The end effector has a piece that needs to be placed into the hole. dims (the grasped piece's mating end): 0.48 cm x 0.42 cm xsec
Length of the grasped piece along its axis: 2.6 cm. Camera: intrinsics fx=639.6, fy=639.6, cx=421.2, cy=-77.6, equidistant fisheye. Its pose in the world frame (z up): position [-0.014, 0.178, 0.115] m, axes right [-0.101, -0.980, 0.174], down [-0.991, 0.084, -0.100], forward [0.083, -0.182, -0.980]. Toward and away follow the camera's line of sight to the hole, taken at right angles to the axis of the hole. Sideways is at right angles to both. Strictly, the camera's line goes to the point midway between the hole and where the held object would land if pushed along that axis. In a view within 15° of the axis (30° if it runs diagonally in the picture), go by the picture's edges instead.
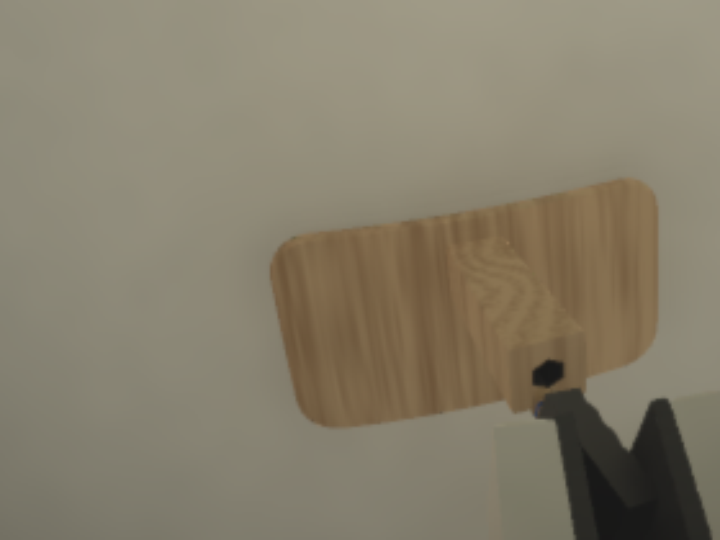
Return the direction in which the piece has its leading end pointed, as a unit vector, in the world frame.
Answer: [0.11, 0.07, -0.99]
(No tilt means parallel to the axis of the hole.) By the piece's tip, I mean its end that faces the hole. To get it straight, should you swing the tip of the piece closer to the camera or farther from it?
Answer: farther
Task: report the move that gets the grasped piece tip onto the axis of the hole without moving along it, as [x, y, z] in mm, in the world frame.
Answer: [-0.2, -2.6, 0.0]
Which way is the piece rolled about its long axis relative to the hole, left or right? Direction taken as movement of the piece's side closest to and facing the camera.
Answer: Right
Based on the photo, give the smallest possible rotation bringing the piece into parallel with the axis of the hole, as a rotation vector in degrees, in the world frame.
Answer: [-4, 6, 0]
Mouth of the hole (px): (548, 373)
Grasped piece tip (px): (540, 393)
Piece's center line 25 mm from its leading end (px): (633, 521)
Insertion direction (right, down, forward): [-0.17, 0.10, 0.98]
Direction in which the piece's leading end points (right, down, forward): [-0.25, 0.00, 0.97]
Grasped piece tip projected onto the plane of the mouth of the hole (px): (530, 377)
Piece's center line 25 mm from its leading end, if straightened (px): (620, 512)
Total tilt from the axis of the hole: 7 degrees
